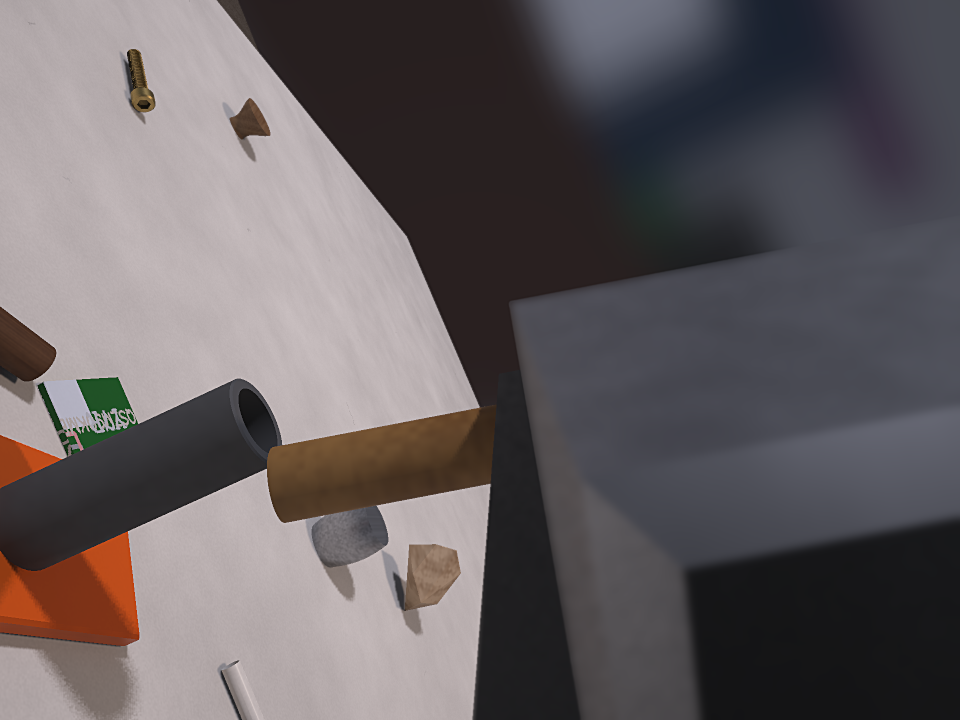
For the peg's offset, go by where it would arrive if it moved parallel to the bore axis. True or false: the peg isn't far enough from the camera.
True

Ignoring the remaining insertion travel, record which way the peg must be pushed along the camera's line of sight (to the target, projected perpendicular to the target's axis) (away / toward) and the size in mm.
Away, 15 mm

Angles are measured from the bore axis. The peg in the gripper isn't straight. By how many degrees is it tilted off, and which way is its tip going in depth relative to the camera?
4°, tip toward the camera

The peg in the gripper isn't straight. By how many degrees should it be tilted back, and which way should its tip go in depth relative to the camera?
4°, tip away from the camera

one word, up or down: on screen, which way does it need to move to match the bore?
up

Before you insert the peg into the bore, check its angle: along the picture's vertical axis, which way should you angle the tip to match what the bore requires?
Down
